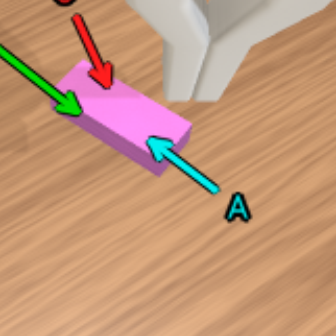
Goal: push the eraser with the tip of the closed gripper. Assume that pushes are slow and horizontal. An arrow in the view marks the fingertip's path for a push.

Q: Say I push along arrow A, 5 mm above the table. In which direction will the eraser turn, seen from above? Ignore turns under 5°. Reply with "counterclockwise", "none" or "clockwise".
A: none
